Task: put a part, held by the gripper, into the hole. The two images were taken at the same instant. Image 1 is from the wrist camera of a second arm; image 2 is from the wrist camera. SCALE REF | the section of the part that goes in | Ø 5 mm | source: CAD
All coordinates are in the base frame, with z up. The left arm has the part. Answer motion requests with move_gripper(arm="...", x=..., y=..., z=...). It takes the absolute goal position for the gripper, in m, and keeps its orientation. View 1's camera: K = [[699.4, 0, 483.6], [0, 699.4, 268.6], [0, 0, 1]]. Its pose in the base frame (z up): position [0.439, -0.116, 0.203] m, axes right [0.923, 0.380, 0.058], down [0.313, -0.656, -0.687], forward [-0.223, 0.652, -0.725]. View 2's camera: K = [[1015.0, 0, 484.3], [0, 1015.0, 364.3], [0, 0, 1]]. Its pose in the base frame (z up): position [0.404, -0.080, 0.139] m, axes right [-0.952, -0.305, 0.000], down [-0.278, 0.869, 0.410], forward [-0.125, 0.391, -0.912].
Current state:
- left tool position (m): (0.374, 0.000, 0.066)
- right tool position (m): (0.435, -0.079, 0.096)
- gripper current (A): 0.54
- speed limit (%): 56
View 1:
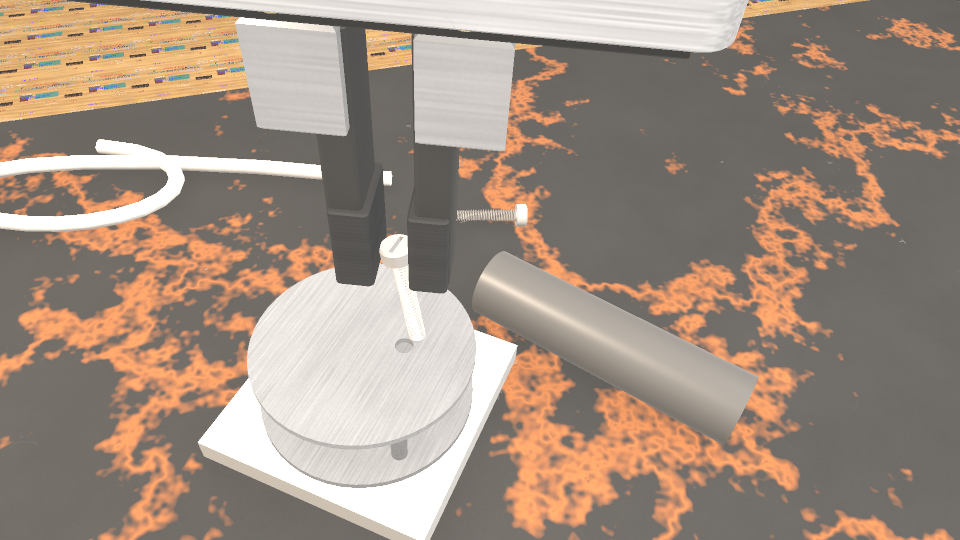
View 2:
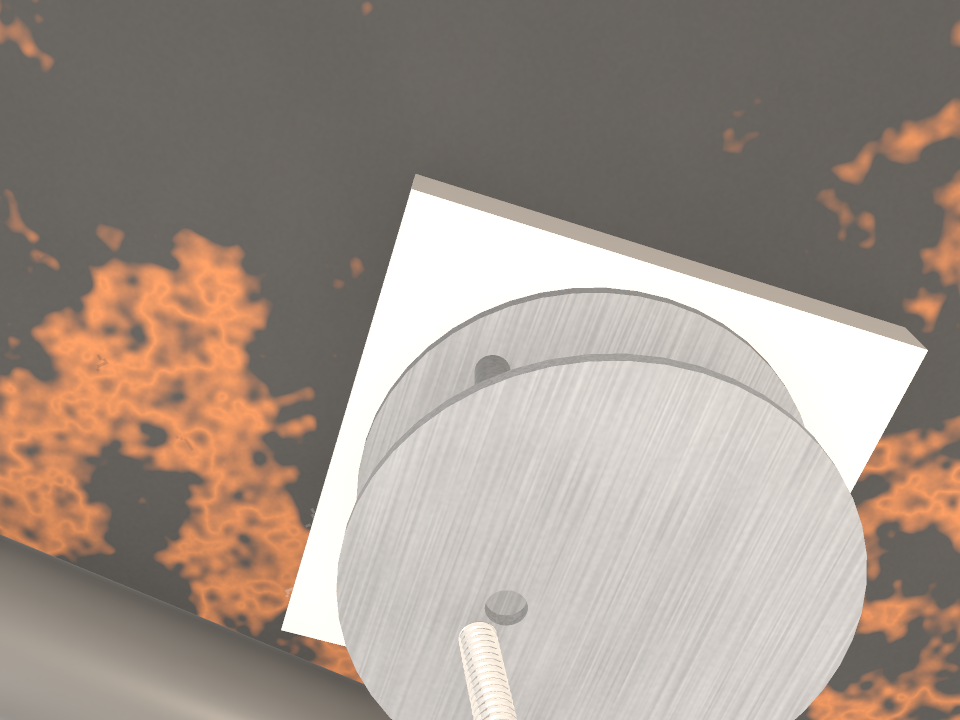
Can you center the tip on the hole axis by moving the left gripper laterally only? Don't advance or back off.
move_gripper(arm="left", x=0.371, y=-0.003, z=0.066)

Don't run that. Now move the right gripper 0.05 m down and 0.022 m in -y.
move_gripper(arm="right", x=0.435, y=-0.101, z=0.046)

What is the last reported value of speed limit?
56%
